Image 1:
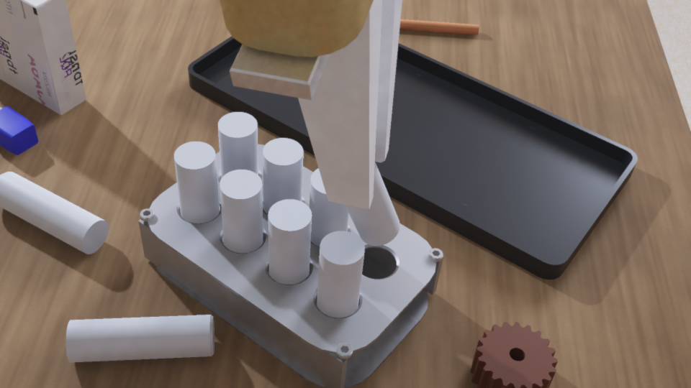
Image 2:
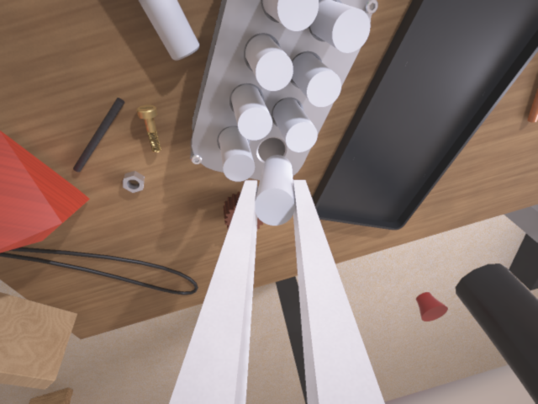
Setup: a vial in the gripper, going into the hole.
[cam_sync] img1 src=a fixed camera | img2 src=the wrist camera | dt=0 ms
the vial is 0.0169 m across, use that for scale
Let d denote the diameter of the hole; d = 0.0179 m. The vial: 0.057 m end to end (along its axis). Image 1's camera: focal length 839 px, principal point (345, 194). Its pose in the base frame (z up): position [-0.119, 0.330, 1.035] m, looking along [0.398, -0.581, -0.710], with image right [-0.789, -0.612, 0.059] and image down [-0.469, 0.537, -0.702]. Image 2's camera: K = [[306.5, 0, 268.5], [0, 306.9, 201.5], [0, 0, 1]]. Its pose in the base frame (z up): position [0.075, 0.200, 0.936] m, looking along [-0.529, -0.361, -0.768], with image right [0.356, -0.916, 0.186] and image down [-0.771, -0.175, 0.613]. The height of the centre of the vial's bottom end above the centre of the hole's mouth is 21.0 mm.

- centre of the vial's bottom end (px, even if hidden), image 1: (380, 229)
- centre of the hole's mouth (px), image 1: (375, 261)
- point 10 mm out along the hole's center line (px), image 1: (377, 245)
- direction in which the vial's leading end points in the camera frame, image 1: [0.27, 0.57, 0.77]
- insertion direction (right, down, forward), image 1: [-0.06, 0.70, 0.71]
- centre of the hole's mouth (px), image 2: (272, 151)
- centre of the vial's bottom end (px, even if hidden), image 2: (277, 168)
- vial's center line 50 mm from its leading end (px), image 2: (275, 201)
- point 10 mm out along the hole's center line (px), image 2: (275, 158)
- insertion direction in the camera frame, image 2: [-0.19, -0.61, 0.77]
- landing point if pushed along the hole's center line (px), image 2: (270, 151)
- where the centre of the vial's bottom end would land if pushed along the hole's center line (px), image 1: (375, 262)
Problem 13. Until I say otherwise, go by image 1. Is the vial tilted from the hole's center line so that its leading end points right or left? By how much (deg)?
right, 18°
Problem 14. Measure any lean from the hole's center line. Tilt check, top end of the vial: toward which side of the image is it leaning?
Left
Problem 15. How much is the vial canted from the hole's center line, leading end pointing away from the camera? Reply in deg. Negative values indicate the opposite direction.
11
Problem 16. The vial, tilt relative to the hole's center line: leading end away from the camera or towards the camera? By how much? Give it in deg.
away, 11°
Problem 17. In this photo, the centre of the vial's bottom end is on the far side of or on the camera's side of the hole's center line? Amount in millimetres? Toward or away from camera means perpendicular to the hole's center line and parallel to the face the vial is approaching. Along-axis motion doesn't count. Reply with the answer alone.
camera's side, 0.9 mm
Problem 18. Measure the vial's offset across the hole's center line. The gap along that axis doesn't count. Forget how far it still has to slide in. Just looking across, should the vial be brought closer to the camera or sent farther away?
farther away
